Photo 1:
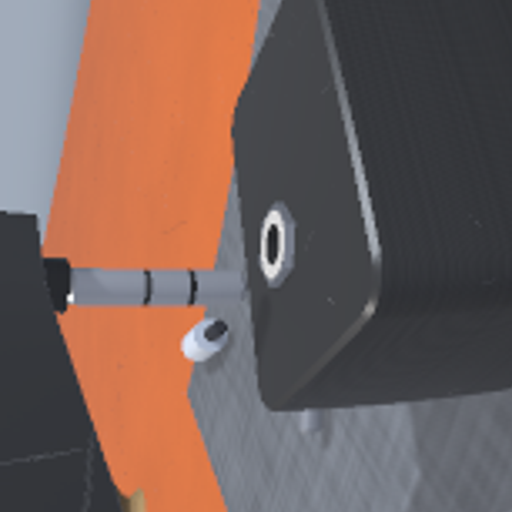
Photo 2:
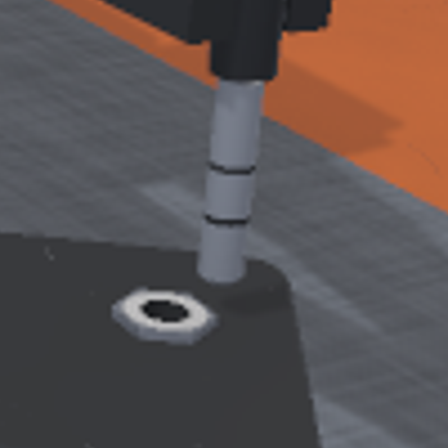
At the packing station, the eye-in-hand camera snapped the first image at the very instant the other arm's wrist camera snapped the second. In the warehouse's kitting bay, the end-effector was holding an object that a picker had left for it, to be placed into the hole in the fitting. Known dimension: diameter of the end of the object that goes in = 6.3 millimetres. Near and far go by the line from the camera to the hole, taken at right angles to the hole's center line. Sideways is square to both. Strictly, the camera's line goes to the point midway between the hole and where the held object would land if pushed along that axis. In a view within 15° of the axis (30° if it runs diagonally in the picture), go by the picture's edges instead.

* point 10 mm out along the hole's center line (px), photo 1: [214, 244]
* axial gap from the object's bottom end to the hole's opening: 3.5 mm
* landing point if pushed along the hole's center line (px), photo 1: [262, 287]
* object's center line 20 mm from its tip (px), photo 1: [125, 287]

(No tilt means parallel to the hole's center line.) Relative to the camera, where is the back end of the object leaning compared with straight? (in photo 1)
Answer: Toward the camera

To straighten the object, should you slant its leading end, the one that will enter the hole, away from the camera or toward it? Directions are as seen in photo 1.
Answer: toward
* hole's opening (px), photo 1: [272, 244]
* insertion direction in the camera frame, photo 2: [-0.11, 0.91, 0.40]
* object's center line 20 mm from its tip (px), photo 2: [234, 142]
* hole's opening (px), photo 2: [165, 311]

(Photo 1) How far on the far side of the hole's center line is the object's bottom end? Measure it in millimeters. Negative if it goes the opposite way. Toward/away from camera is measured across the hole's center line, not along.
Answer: 4.4
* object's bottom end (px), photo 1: [242, 287]
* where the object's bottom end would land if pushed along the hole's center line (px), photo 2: [216, 302]
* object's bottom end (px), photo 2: [219, 279]
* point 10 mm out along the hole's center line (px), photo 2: [173, 244]
